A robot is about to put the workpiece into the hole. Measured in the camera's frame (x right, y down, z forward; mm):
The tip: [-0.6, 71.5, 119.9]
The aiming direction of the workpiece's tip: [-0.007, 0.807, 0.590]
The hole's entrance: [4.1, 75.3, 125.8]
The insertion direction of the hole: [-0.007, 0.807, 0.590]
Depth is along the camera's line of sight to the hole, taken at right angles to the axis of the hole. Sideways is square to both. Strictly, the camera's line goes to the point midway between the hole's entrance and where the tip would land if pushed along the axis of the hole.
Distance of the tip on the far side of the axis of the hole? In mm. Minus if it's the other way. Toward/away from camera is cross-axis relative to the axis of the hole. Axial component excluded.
-2.7
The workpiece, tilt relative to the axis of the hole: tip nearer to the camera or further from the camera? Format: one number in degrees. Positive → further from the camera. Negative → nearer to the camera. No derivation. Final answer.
0
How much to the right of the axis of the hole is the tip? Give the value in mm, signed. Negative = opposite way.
-4.5
